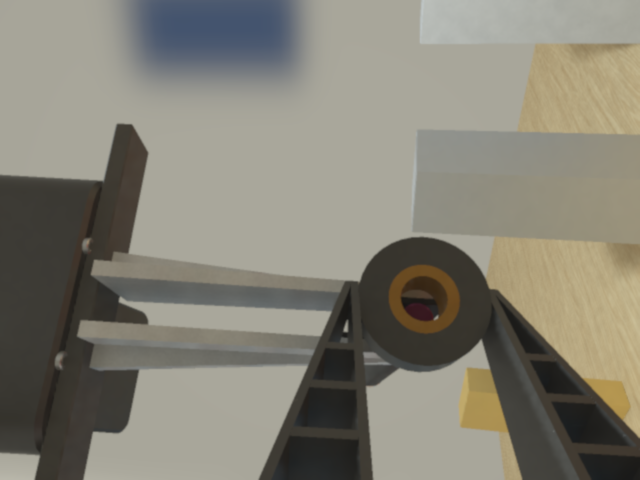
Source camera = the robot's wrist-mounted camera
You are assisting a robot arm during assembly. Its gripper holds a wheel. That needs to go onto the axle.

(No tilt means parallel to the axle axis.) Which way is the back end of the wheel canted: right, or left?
It's canted left.
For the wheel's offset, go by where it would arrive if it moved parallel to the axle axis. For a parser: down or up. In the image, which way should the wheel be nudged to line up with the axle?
down
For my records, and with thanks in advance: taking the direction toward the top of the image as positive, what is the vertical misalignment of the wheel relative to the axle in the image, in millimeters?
+1.9 mm
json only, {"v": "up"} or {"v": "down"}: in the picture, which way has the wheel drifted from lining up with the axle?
{"v": "up"}
